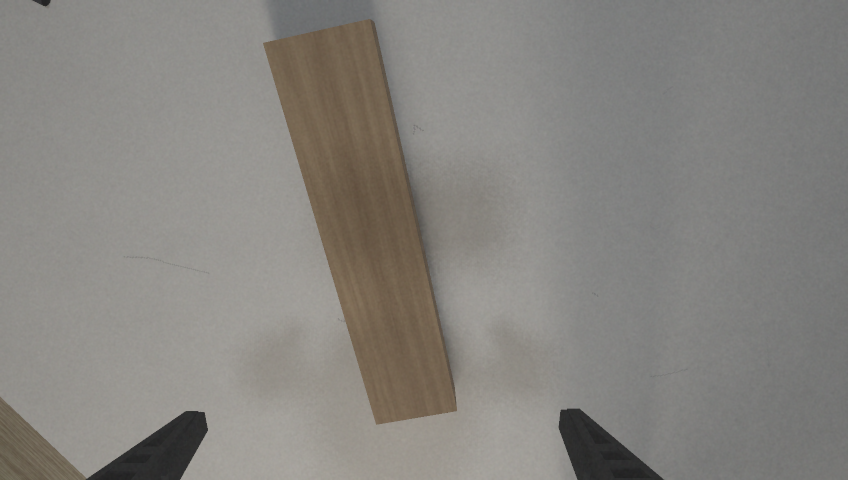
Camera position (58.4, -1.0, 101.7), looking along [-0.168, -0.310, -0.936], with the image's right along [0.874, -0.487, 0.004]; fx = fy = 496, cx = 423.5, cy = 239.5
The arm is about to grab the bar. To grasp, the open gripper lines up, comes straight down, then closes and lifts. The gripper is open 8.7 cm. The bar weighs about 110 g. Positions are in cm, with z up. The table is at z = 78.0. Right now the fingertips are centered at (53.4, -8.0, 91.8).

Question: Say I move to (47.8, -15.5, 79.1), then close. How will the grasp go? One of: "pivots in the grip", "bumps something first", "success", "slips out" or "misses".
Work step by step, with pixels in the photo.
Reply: Open fingertips: (303, 397) and (460, 396)
Their height above the table: 1.1 cm
Way in: clear.
The fingers overlap it by 0.9 cm from their tips.
Width at the pads: 4.5 cm
Once gripped, the pads press on it about 5° from head-on.
Weight: about 110 g
Center of mass: (375, 244), 9.2 cm horizontally from the middle of where it's gripped
The pads can hold that.
Answer: success
